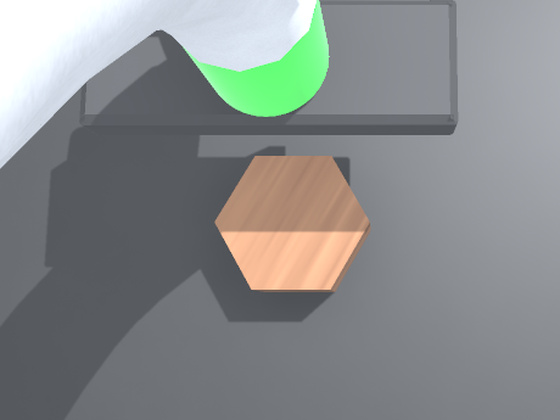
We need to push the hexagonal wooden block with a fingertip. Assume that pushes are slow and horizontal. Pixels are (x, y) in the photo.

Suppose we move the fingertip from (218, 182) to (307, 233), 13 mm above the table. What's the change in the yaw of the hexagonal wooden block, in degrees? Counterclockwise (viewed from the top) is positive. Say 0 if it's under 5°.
0
